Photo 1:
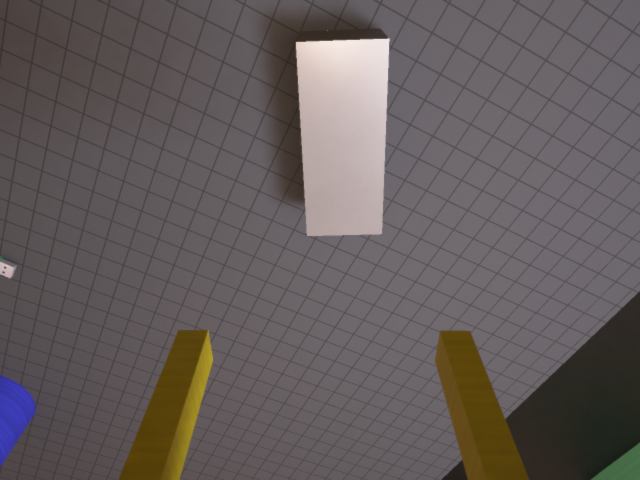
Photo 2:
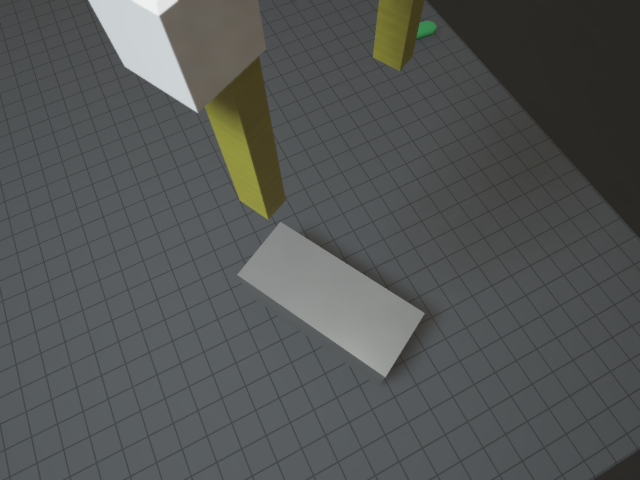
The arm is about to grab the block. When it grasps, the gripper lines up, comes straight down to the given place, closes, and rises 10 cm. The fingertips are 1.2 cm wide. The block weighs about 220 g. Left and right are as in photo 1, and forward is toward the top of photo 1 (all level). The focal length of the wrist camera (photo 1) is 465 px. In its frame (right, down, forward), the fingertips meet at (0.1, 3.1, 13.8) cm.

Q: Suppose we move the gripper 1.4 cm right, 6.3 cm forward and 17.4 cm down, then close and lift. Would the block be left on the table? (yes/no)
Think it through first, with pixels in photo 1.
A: Open fingertips: (288, 36) and (410, 36)
Their height above the table: 2.5 cm
Way in: clear.
The fingers overlap it by 2.0 cm from their tips.
Width at the pads: 4.7 cm
Once gripped, the pads press on it head-on.
Weight: about 220 g
Center of mass: (342, 136), 5.6 cm horizontally from the middle of where it's gripped
The pads can hold that.
Answer: no
